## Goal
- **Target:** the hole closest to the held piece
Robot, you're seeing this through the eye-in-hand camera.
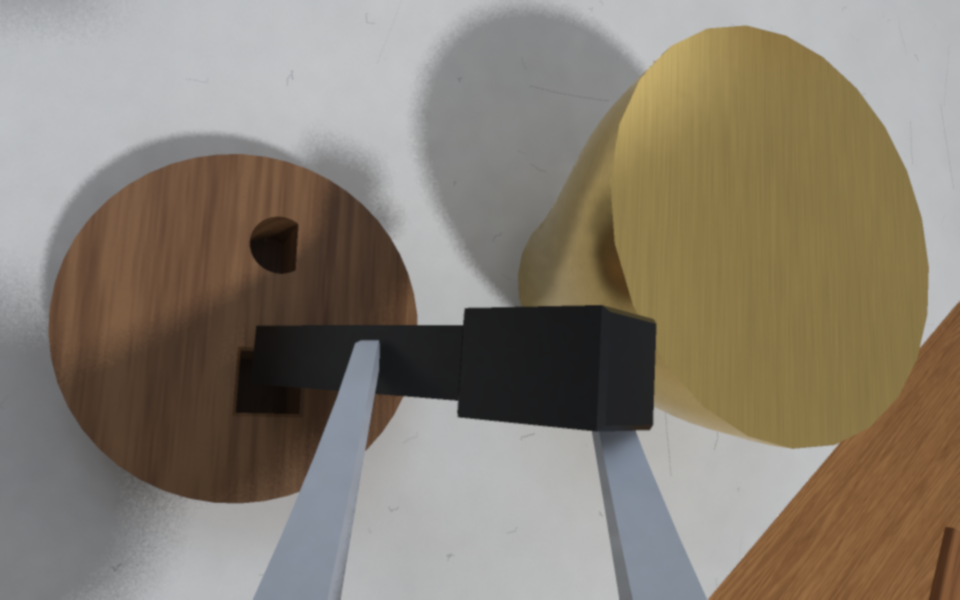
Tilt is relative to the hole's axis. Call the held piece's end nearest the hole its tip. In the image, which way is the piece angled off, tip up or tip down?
Tip up
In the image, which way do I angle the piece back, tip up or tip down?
Tip down
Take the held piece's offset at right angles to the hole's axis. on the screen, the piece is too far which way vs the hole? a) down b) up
b
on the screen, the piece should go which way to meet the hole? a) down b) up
a
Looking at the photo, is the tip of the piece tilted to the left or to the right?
To the left.
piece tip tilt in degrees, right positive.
-28
